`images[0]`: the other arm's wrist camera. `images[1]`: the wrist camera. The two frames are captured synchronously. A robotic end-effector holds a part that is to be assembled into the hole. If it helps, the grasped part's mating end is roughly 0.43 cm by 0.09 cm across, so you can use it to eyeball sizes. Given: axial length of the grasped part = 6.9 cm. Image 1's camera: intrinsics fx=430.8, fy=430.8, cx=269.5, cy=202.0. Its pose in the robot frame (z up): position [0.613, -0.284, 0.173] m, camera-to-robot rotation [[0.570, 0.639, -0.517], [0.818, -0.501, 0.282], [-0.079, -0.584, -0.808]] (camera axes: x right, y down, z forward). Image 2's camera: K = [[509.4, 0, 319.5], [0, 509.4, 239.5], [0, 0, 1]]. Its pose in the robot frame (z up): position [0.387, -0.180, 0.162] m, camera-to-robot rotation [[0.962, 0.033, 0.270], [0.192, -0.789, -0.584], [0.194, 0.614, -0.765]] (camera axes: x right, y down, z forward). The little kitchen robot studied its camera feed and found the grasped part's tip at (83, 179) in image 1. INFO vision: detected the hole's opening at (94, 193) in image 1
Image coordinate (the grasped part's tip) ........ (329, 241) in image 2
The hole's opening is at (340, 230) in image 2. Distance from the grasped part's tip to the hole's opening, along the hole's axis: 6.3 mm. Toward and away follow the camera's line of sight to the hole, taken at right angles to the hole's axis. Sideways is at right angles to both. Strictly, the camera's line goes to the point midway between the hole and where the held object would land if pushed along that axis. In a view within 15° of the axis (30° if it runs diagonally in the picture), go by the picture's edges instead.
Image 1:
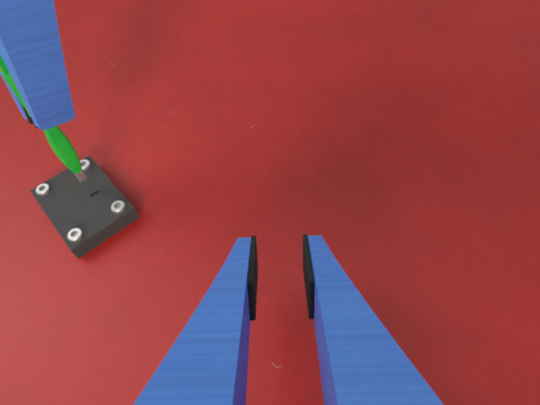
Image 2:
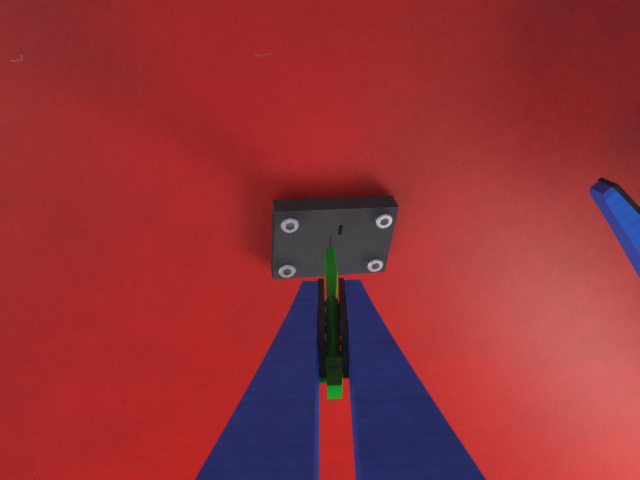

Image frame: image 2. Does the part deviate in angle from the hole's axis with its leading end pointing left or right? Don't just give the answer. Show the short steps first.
Leading end at (329, 241)
50 mm back along its center line: (333, 339)
If it were straight, that would be at (364, 341)
The difference has a component of 27.9 px left
At about 3.28 px/mm, that's 27.9 / 3.28 = 8.5 mm
Its back end leans asin(8.5 / 50) = 10° that way, so its leading end points right
=> Right
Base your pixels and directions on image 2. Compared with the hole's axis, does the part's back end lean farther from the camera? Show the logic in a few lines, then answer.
If it were straight, the part would be seen about 41° from end-on
It's seen about 36° from end-on
Its back end leans 41 - 36 = 5° closer to the camera, so its leading end points farther from the camera
=> No
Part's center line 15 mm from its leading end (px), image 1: (68, 156)
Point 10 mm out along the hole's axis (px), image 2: (346, 245)
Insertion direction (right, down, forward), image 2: [-0.19, -0.61, 0.77]
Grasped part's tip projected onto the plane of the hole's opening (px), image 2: (326, 231)
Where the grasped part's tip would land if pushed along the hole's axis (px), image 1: (89, 187)
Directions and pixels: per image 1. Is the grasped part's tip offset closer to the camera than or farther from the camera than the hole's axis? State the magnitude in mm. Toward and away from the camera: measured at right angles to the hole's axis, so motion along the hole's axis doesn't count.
5.5 mm farther
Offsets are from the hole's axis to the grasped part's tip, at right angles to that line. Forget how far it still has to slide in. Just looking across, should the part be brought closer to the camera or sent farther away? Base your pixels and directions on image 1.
closer
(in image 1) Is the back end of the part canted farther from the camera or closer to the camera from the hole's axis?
Farther
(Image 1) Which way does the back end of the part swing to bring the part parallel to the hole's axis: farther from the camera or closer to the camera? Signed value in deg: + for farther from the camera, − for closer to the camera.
-11
